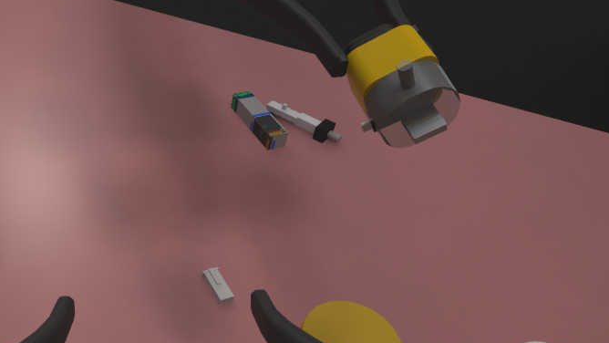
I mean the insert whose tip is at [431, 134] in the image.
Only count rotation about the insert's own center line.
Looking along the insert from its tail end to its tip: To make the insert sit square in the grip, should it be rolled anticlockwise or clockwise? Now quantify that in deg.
31 degrees anticlockwise
